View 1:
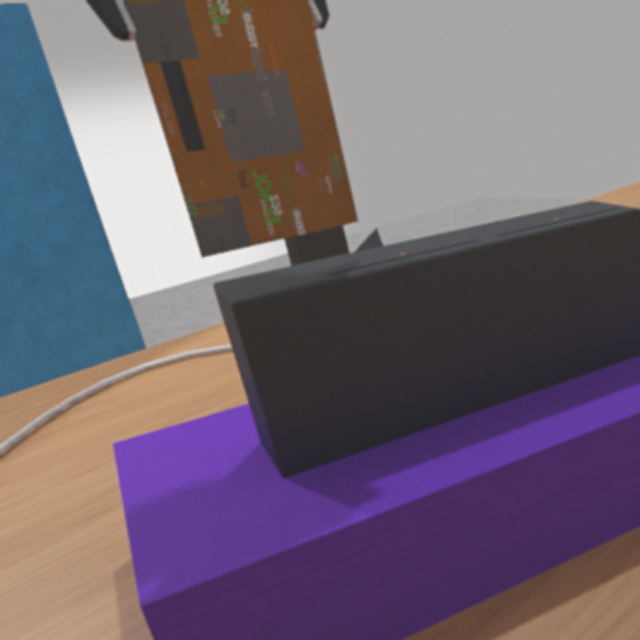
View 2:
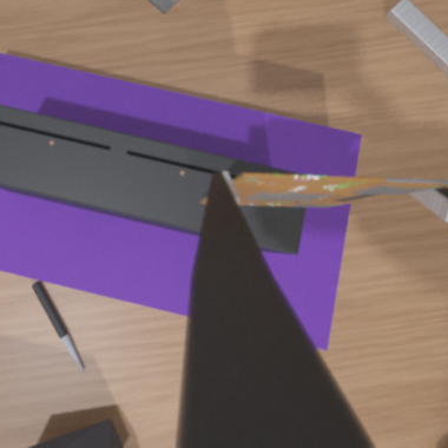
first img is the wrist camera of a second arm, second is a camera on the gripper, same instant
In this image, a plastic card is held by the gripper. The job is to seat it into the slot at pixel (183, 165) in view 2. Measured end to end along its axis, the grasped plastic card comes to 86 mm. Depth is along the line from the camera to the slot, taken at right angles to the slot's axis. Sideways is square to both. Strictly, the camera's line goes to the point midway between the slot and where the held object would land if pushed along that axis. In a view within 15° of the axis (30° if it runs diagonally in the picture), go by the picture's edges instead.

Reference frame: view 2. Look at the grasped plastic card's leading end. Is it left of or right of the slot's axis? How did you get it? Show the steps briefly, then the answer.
Leading end at [261, 204], slot at [183, 165]
Gap along the axis ≈ 12.4 mm
Pushed straight in, it lands at [254, 206]
Its miss has a component of 69.5 px right
Scale that way ≈ 2.15 px/mm
Offset = 69.5 / 2.15 = 32.3 mm
So: right
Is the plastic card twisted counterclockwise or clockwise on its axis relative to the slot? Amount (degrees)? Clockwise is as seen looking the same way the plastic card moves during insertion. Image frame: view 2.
counterclockwise, 11°
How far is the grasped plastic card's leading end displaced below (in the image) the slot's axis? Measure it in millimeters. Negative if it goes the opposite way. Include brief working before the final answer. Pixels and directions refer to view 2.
Leading end at [261, 204], slot at [183, 165]
Gap along the axis ≈ 12.4 mm
Pushed straight in, it lands at [254, 206]
Its miss has a component of 41.4 px down in the image
Scale that way ≈ 2.13 px/mm
Offset = 41.4 / 2.13 = 19.4 mm
So: +19.4
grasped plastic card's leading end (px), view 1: [284, 238]
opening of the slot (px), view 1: [406, 256]
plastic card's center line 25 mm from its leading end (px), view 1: [265, 163]
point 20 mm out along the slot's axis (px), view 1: [394, 199]
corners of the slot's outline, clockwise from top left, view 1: [328, 273], [476, 240], [478, 240], [329, 274]
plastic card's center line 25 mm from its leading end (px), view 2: [278, 199]
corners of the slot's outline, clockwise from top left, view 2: [127, 150], [241, 176], [240, 180], [126, 154]
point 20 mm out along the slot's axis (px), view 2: [188, 157]
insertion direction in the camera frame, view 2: [0.00, 0.16, 0.99]
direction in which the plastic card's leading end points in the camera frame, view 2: [0.00, 0.16, 0.99]
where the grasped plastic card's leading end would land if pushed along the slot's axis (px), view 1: [294, 274]
